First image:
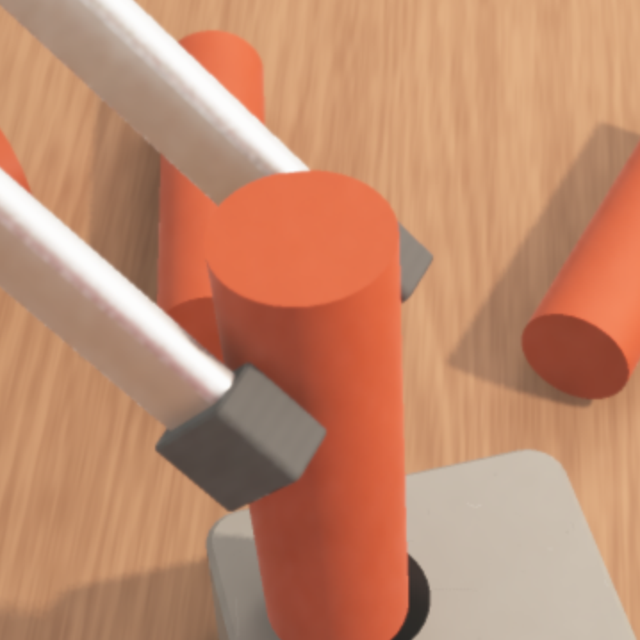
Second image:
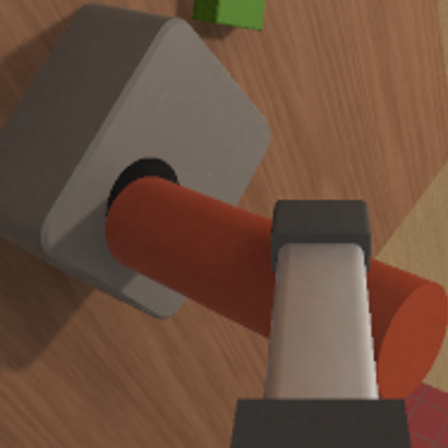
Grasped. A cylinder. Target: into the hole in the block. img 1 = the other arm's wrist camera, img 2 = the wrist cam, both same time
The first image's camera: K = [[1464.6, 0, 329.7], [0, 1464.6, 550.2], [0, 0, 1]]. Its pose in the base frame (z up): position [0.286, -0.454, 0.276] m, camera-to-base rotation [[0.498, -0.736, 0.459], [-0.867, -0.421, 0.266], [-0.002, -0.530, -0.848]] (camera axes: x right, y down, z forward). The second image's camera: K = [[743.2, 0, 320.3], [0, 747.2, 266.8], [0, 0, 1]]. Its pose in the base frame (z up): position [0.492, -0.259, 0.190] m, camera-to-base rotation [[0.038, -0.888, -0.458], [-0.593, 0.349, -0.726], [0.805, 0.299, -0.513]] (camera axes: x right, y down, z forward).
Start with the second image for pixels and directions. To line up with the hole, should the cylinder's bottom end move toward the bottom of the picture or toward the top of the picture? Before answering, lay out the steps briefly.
Tip at (145, 223), hole at (144, 205)
Gap along the axis ≈ 2.6 mm
Pushed straight in, it lands at (139, 220)
Its miss has a component of 16.4 px toward the bottom of the picture
Scale that way ≈ 3.55 px/mm
Offset = 16.4 / 3.55 = 4.6 mm
So: Up
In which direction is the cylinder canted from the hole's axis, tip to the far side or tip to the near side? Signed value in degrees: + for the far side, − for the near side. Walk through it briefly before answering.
If it were straight, the cylinder would be seen about 46° from end-on
It's seen about 42° from end-on
Its tail end leans 46 - 42 = 4° to the near side, so its tip points to the far side
So: 4
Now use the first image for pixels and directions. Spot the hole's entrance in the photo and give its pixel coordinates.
(358, 596)
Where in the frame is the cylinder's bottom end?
(337, 600)
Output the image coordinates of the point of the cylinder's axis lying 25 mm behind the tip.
(329, 521)
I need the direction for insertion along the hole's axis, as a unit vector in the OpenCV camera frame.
[0.00, 0.53, 0.85]
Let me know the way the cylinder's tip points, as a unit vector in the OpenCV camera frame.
[0.06, 0.57, 0.82]
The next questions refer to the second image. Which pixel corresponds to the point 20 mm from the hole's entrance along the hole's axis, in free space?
(195, 224)
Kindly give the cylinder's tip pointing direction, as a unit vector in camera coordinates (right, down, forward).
[-0.76, -0.31, 0.57]
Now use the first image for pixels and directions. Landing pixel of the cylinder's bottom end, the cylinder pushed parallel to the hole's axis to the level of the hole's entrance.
(337, 606)
